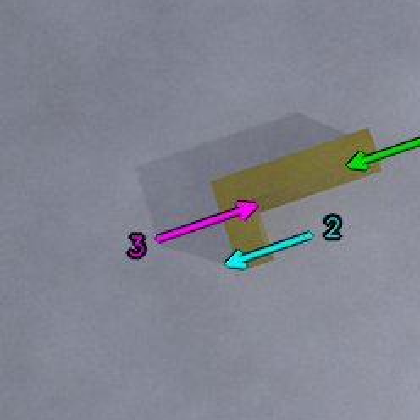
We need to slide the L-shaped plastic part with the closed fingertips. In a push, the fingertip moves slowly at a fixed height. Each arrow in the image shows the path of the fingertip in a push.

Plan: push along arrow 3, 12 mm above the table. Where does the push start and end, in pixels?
From (158, 238) to (253, 206)

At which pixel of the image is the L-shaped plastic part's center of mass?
(286, 190)

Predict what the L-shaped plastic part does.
It slides along with almost no turn.
